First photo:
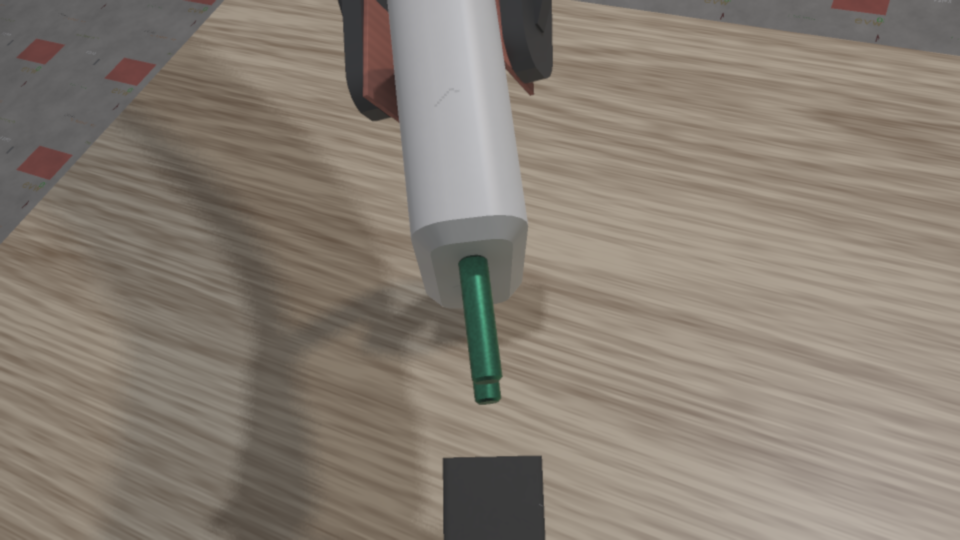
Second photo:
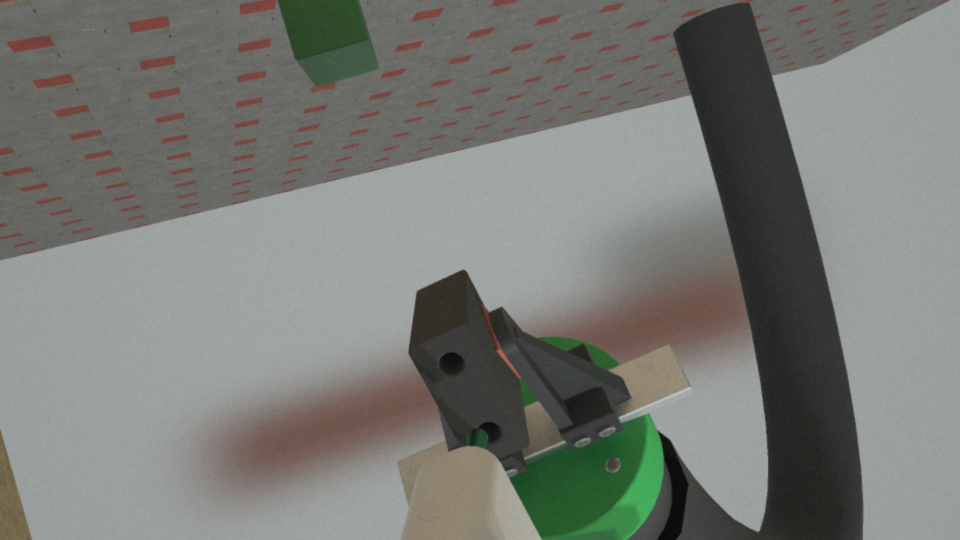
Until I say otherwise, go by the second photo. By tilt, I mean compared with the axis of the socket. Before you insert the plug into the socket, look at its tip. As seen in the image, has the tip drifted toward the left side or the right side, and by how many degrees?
The right side, 5.9 degrees

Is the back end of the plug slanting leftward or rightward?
It slants leftward.

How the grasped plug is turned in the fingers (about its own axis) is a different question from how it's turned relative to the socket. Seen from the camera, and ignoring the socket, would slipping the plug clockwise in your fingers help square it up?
Yes

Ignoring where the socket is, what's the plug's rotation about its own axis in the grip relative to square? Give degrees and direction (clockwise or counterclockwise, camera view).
24.6° counterclockwise

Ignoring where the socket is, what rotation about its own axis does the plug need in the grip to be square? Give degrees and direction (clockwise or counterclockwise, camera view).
24.6° clockwise

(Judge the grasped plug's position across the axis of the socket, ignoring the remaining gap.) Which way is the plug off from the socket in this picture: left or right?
right

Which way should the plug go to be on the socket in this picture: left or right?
left

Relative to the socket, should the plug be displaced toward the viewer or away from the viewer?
Toward the viewer

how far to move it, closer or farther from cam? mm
closer, 12.7 mm

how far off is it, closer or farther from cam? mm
farther, 12.7 mm
